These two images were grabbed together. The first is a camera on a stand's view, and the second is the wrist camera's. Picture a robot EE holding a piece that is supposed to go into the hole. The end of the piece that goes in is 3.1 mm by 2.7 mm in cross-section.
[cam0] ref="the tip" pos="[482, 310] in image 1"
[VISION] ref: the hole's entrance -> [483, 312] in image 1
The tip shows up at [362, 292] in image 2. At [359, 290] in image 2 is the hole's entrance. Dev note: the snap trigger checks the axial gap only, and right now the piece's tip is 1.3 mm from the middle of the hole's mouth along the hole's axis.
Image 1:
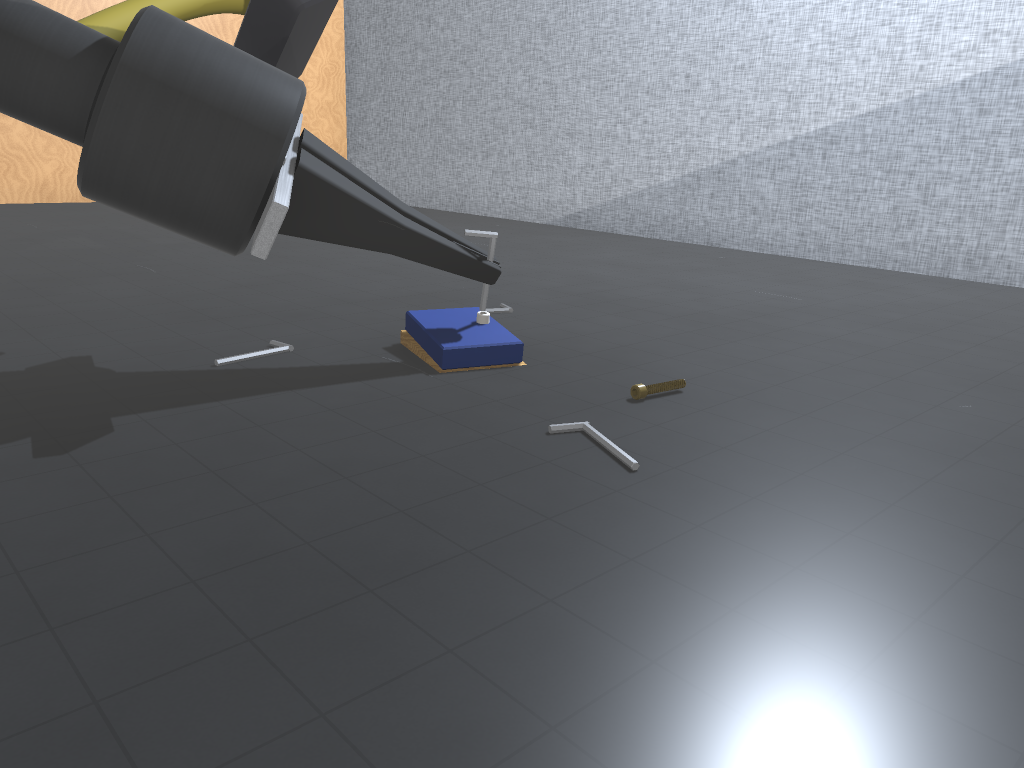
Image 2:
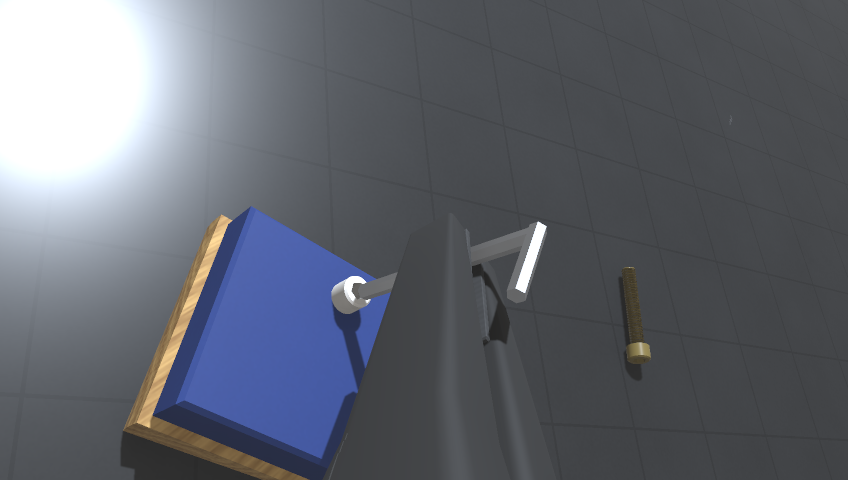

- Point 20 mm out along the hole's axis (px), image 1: [486, 273]
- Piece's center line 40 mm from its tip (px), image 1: [494, 232]
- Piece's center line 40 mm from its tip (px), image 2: [542, 233]
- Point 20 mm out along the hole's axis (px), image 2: [426, 255]
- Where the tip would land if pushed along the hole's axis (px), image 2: [358, 294]
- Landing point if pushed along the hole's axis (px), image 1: [482, 313]

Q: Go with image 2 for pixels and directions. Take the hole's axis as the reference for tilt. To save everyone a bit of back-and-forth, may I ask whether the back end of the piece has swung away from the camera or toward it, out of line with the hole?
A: Away

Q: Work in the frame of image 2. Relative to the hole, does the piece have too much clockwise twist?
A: Yes.

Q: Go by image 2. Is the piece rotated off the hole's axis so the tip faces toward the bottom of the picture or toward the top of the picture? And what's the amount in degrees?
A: Up, 7°

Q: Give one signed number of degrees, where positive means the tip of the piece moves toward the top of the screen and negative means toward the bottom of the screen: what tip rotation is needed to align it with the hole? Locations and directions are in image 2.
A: -7

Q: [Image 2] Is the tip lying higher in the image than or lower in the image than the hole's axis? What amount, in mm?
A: Lower, 1 mm

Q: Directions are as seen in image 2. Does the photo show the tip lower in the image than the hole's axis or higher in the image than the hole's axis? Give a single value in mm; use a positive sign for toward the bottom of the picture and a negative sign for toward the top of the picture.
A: 1

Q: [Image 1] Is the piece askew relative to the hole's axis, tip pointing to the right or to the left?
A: Left

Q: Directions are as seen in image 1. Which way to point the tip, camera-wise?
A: Toward the camera.
